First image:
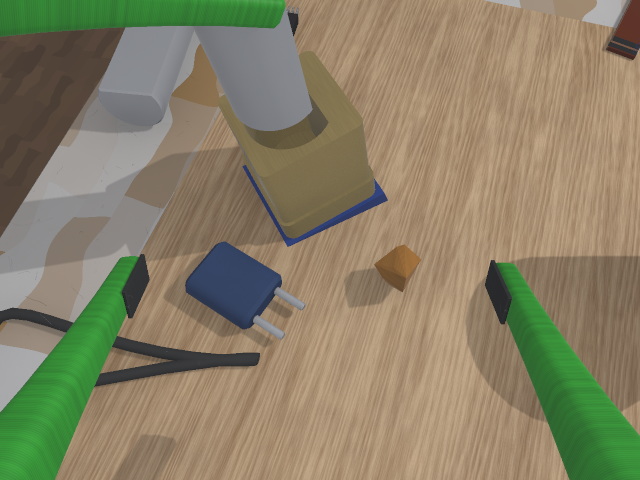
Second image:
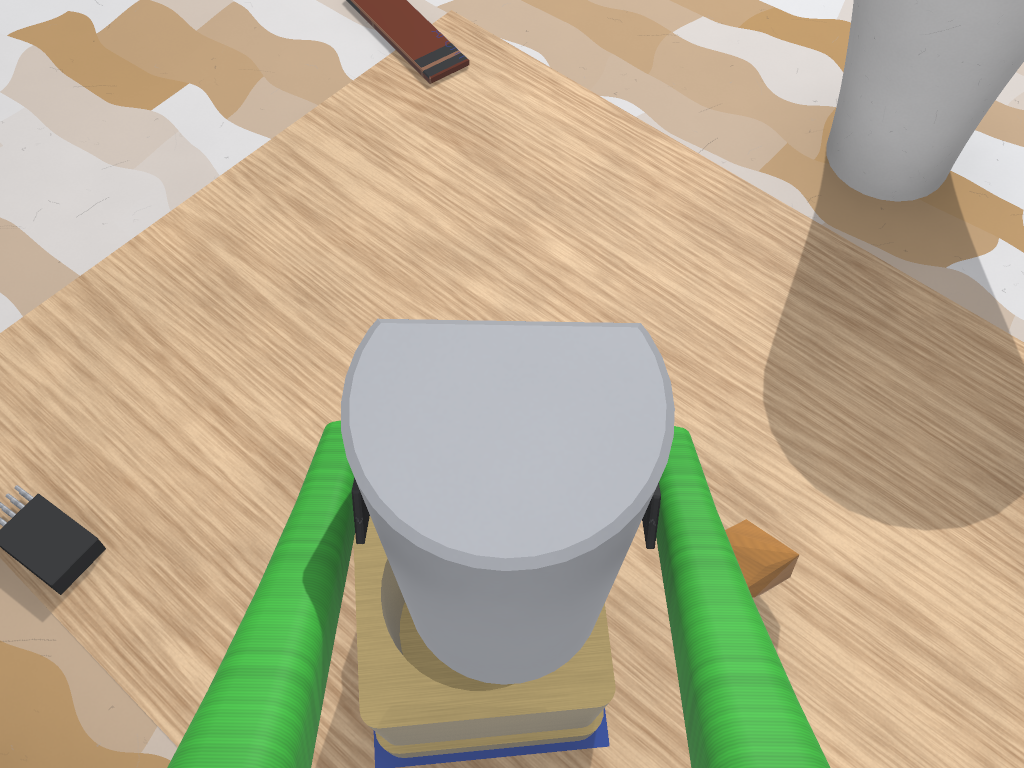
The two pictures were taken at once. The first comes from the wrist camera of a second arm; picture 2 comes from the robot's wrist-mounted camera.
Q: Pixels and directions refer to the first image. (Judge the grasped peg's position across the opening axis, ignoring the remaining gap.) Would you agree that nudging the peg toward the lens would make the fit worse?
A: Yes
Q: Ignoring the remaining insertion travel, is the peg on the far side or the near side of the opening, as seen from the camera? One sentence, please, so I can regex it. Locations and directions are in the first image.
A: It is on the near side.
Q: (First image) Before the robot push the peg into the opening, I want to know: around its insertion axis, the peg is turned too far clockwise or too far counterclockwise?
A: Too far clockwise
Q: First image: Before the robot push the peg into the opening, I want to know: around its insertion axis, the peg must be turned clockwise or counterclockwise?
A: Counterclockwise
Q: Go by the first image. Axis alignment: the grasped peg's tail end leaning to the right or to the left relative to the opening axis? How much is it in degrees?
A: 0°
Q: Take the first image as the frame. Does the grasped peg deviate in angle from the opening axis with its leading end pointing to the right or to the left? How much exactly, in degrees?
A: 0°
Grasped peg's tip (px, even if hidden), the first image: (275, 94)
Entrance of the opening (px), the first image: (287, 110)
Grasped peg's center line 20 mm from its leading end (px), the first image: (264, 63)
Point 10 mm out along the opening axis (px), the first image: (283, 97)
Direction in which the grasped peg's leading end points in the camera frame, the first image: [0.15, 0.40, 0.90]
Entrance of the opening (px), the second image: (479, 589)
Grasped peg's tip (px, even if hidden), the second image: (504, 584)
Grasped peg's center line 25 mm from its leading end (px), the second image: (505, 554)
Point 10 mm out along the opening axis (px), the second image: (478, 579)
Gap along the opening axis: 20.4 mm
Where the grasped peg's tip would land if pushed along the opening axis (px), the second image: (504, 603)
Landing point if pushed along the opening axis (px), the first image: (285, 121)
